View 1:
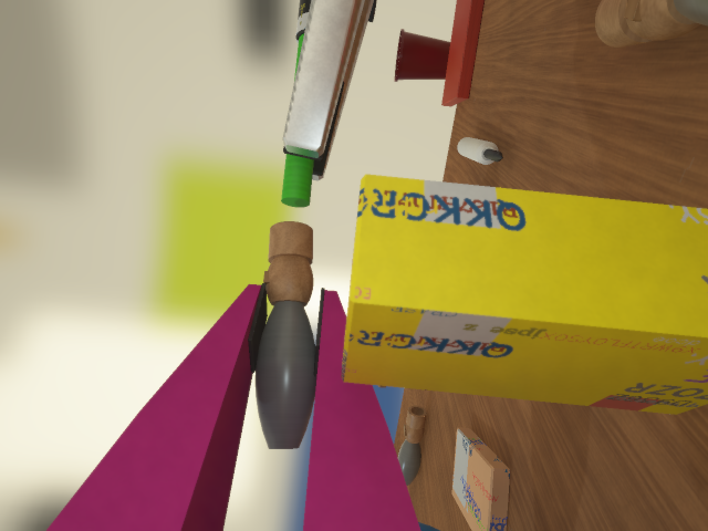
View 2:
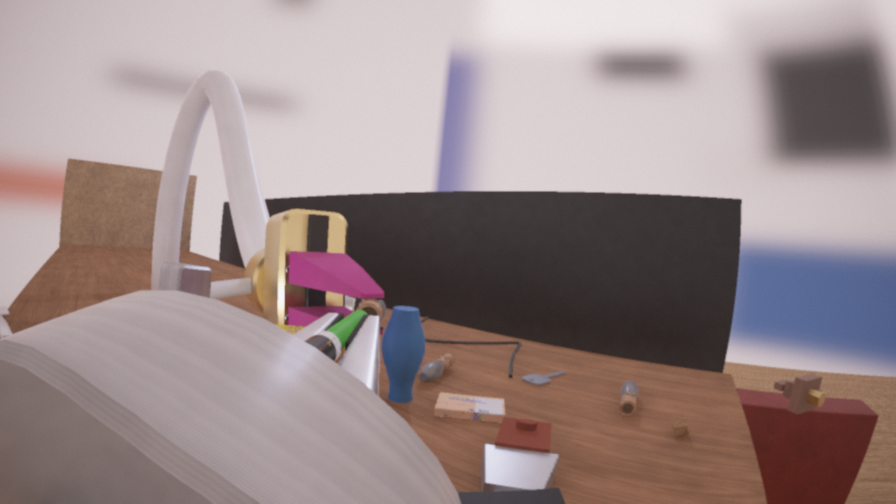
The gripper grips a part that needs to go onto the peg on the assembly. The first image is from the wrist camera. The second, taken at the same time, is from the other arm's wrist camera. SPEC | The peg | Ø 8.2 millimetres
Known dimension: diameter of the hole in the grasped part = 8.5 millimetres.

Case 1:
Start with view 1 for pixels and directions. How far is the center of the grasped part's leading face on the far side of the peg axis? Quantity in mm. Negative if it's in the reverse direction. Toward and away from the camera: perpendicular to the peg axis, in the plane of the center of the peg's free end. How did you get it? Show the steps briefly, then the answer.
View 1: leading end at (291, 229), peg at (295, 202)
View 2: leading end at (368, 315), peg at (359, 319)
Let g be the gap along the axis, d the offset away from view 1's camera, and s the offset to the right in view 1
s ≈ -0.3 mm
In view 1 it looks 7.9 mm out along the axis: 0.94 g + 0.33 d = 7.9
In view 2 it looks 4.0 mm out along the axis: 0.26 g + 0.78 d - 0.57 s = 4.0
Solving: g = 7.6 mm, d = 2.4 mm
So: 2.4
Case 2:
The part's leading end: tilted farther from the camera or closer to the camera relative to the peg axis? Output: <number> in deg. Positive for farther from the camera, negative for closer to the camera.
8
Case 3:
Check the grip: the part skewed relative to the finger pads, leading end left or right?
left
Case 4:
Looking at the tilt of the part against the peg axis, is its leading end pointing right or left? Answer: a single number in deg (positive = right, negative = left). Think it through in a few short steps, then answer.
Leading end at (291, 229)
50 mm back along its center line: (285, 413)
If it were straight, that would be at (273, 411)
The difference has a component of 11.7 px right
At about 3.93 px/mm, that's 11.7 / 3.93 = 3.0 mm
Its rear end leans asin(3.0 / 50) = 3° that way, so its leading end points left
So: -3
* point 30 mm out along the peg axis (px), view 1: (284, 306)
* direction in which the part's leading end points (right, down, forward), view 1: [-0.01, -0.95, 0.32]
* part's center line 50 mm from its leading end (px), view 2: (372, 308)
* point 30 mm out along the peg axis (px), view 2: (371, 309)
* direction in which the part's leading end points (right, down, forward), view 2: [0.17, -0.08, -0.98]
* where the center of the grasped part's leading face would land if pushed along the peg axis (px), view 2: (365, 318)
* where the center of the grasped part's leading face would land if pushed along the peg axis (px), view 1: (294, 205)
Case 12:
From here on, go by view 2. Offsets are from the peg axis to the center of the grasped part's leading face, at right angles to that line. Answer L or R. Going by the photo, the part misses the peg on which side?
R
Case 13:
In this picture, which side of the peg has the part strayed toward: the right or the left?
It has strayed toward the right.
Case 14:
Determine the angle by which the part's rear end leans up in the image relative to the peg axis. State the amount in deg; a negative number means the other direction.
-4
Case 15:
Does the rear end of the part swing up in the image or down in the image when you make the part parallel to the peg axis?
up
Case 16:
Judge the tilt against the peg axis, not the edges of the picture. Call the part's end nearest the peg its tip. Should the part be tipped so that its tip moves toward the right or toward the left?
Its tip should move toward the left.
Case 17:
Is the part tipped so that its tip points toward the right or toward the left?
Its tip points toward the right.
